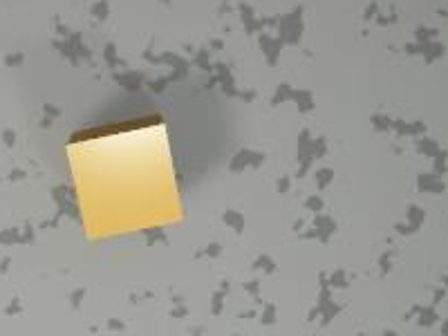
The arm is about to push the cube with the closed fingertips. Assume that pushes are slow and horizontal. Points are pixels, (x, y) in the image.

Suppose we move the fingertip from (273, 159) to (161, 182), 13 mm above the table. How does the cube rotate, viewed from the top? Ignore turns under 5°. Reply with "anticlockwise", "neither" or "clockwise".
clockwise
